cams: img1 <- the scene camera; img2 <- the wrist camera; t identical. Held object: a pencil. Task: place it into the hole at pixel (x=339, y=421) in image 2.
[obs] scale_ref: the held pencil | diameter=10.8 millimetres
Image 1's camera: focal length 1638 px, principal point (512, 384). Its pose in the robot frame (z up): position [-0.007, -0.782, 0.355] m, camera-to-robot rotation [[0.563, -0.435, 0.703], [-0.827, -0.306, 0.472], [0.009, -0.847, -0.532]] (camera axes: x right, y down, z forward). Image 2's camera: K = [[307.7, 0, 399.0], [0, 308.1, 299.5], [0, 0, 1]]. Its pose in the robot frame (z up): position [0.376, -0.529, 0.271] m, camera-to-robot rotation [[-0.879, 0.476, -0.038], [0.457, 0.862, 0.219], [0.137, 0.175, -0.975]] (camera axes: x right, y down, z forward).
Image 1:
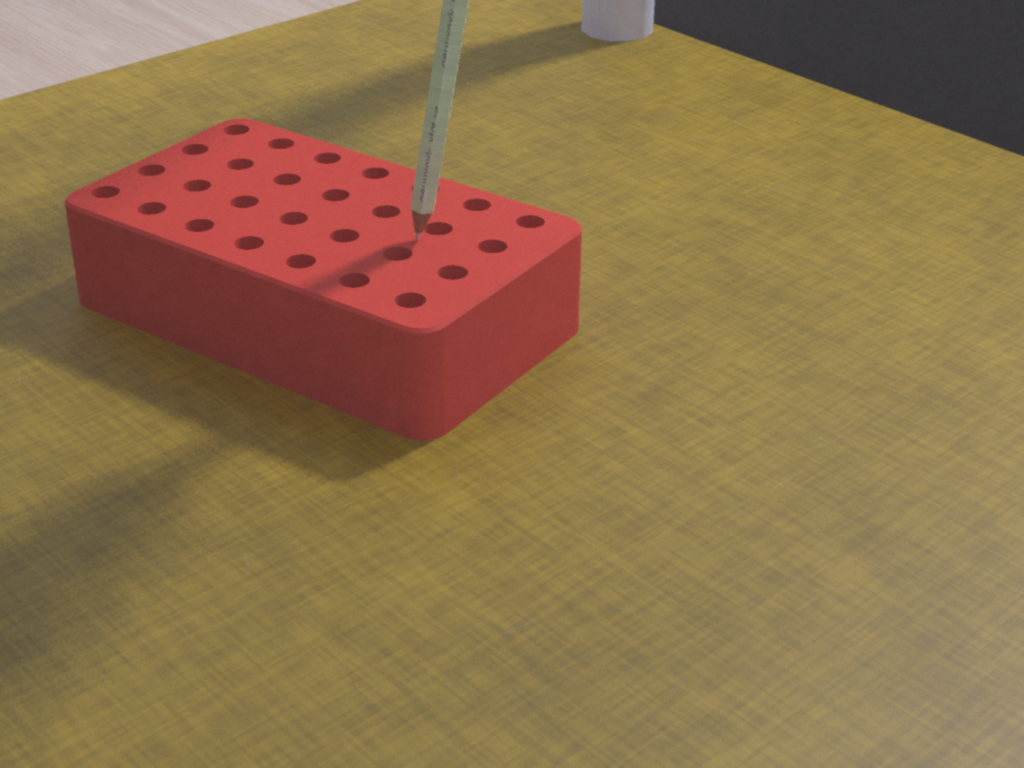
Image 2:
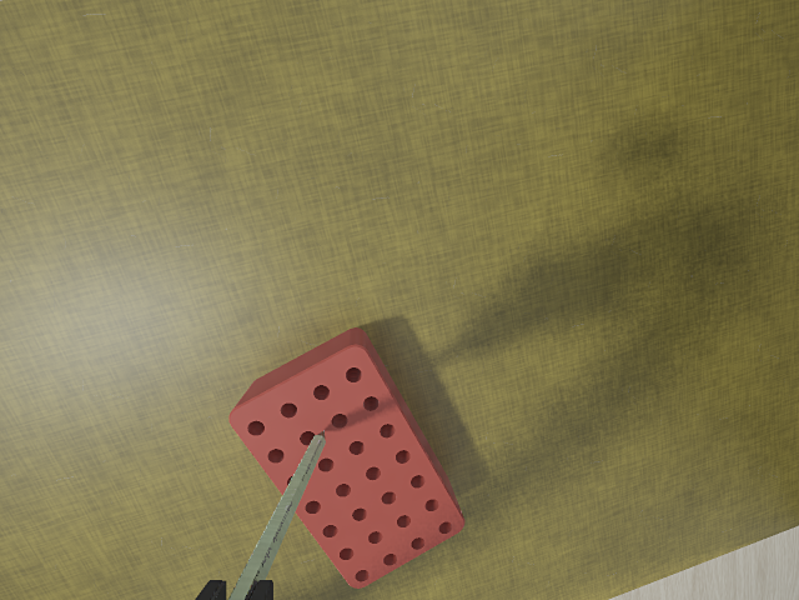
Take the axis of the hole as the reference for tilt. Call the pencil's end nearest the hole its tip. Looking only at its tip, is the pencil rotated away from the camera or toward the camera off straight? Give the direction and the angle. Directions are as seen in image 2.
Away from the camera, 2°
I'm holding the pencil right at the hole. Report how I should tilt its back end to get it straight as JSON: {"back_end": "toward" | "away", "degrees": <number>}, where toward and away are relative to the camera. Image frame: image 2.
{"back_end": "away", "degrees": 2}
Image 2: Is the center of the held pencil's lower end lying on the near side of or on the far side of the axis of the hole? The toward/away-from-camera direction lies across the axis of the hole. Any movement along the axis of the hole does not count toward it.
far side
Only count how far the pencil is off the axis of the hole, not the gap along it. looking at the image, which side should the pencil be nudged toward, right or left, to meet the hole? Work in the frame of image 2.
right
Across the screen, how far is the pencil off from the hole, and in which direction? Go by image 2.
10.9 mm to the left
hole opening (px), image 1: (397, 253)
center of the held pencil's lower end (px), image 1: (417, 239)
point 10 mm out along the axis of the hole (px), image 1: (396, 231)
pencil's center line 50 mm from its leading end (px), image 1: (435, 126)
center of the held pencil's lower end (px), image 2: (323, 430)
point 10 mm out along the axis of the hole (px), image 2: (338, 428)
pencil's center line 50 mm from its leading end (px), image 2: (302, 474)
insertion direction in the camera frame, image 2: [-0.14, -0.17, 0.98]
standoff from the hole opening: 0.2 mm
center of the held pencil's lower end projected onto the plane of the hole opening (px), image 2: (323, 430)
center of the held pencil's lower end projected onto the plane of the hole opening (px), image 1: (417, 240)
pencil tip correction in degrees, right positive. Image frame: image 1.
9
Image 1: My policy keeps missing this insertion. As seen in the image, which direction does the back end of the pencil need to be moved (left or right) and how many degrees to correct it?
Left, 9 degrees
